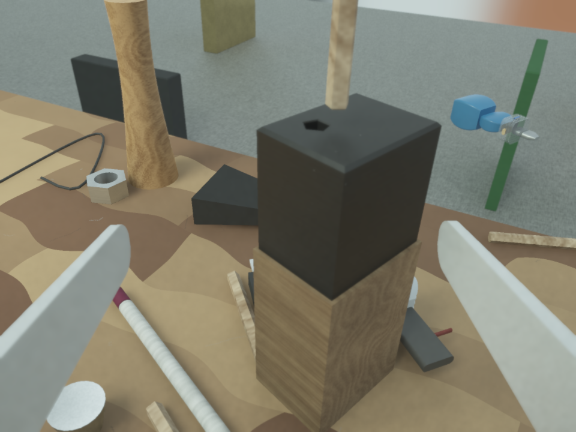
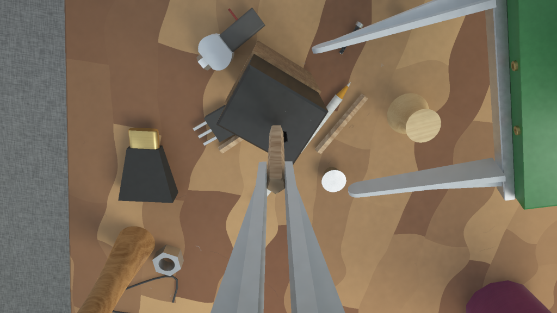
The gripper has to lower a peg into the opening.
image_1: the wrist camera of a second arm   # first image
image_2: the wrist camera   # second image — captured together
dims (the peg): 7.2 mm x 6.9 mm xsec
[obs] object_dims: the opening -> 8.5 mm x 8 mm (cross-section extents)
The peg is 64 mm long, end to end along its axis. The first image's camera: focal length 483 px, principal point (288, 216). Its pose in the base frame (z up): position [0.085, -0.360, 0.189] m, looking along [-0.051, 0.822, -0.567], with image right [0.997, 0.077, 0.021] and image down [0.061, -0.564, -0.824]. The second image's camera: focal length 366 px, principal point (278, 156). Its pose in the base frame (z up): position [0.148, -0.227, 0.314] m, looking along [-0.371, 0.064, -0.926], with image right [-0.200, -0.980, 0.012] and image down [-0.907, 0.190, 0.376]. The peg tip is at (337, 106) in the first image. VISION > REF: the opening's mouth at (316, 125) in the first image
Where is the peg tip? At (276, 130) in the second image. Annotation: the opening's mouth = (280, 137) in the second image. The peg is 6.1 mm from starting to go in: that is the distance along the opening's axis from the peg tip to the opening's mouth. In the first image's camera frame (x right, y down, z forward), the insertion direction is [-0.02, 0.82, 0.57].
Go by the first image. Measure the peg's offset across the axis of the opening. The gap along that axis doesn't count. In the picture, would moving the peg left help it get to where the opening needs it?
Yes

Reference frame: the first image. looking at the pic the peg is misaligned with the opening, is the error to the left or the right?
to the right

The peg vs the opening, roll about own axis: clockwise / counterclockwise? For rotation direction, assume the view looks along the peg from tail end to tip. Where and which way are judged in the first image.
counterclockwise

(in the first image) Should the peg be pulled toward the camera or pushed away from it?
pulled

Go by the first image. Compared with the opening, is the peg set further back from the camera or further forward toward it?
Further back
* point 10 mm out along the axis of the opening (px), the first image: (317, 94)
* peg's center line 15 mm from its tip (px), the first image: (341, 58)
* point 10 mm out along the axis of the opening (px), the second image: (280, 143)
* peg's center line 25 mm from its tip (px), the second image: (276, 147)
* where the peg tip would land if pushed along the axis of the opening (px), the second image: (276, 127)
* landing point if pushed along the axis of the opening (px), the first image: (335, 125)
